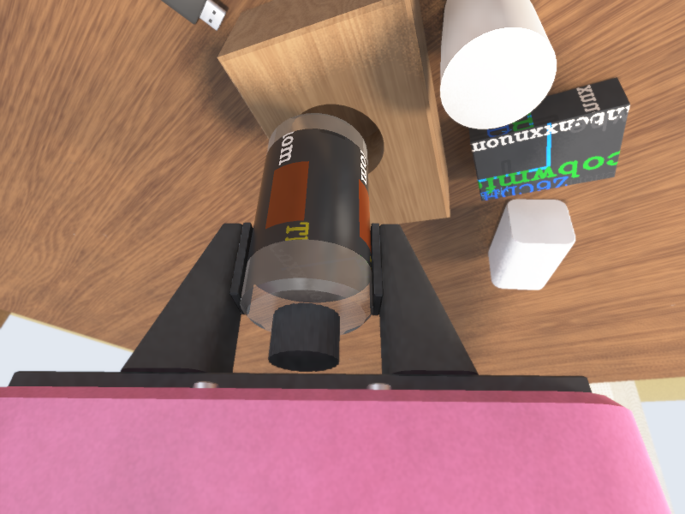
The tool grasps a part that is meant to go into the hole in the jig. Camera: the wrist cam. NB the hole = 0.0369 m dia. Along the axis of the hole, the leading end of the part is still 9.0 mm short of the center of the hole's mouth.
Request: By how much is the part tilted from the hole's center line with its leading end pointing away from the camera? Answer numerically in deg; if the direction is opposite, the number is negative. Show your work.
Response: If it were straight, the part would be seen about 43° from end-on
It's seen about 41° from end-on
Its back end leans 43 - 41 = 2° toward the camera, so its leading end points away from the camera
=> 2

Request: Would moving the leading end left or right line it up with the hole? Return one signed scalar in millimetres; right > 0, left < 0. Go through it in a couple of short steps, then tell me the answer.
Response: Leading end at (318, 152), hole at (336, 146)
Gap along the axis ≈ 9.0 mm
Pushed straight in, it lands at (321, 135)
Its miss has a component of 16.4 px left
Scale that way ≈ 2.64 px/mm
Offset = 16.4 / 2.64 = 6.2 mm
=> 6.2

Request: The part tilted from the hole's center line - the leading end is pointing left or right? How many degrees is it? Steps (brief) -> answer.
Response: Leading end at (318, 152)
50 mm back along its center line: (310, 271)
If it were straight, that would be at (292, 270)
The difference has a component of 17.6 px right
At about 3.48 px/mm, that's 17.6 / 3.48 = 5.1 mm
Its back end leans asin(5.1 / 50) = 6° that way, so its leading end points left
=> left, 6°

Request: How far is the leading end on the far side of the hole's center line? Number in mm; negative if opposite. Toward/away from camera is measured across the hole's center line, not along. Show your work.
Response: Leading end at (318, 152), hole at (336, 146)
Gap along the axis ≈ 9.0 mm
Pushed straight in, it lands at (321, 135)
Its miss has a component of 7.4 px toward the camera
Scale that way ≈ 2.08 px/mm
Offset = 7.4 / 2.08 = 3.6 mm
=> -3.6

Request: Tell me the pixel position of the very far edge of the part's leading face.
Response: (312, 182)

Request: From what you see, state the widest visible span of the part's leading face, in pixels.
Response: 87 px

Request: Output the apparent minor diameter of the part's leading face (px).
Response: 68 px
